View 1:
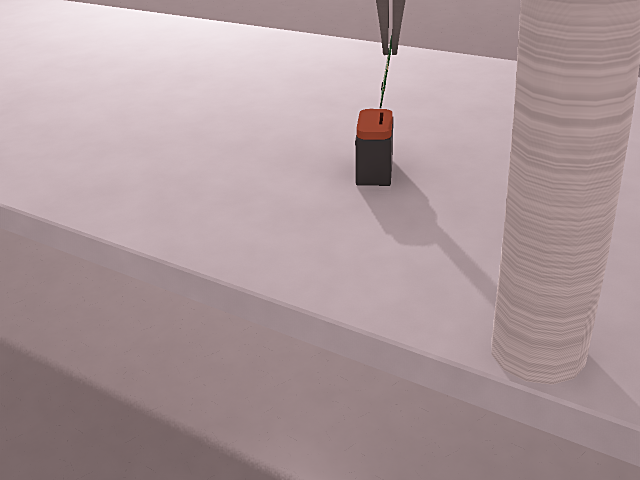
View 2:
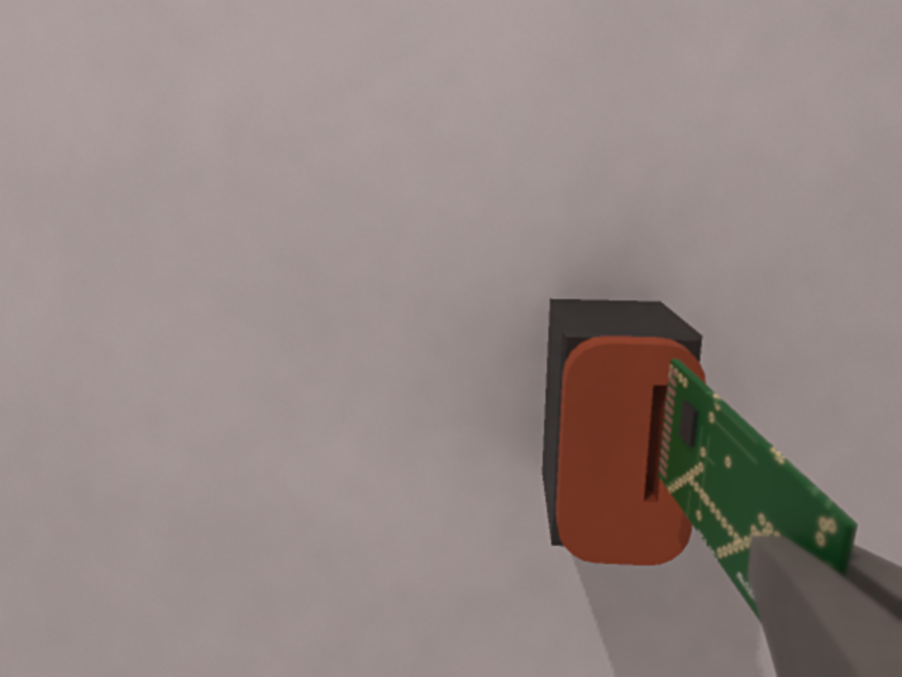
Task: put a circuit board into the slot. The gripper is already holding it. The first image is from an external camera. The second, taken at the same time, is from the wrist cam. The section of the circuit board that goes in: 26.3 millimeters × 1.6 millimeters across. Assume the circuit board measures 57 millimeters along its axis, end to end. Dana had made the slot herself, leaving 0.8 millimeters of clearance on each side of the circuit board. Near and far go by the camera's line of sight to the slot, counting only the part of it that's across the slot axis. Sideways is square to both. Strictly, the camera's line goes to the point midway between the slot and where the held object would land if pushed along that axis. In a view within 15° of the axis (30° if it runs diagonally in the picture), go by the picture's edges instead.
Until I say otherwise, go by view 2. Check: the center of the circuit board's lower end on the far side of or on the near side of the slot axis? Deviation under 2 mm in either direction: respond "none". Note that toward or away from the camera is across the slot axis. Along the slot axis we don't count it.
Near side
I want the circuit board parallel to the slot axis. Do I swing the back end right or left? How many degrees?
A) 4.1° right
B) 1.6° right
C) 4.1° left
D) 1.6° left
C
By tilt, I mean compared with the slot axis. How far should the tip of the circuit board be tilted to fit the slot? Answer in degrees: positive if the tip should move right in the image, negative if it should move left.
+4.1°
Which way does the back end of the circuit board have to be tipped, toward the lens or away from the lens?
Toward the lens
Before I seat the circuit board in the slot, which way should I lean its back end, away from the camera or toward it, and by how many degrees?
Toward the camera, by 9.7 degrees.
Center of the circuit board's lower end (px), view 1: (380, 101)
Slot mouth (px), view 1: (381, 118)
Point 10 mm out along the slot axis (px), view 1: (381, 108)
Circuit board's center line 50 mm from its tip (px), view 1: (390, 49)
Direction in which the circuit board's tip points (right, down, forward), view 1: [-0.10, 0.77, 0.63]
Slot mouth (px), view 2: (655, 444)
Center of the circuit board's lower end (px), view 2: (667, 418)
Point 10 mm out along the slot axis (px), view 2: (665, 462)
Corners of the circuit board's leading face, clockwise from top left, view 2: (670, 358), (678, 358), (665, 475), (657, 475)
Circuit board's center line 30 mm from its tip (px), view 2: (735, 498)
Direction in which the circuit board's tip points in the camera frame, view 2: [-0.08, -0.33, 0.94]
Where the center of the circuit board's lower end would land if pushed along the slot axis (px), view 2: (655, 400)
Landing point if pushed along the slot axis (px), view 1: (380, 114)
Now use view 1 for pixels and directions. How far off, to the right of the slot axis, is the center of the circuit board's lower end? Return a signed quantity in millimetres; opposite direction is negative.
-0.4
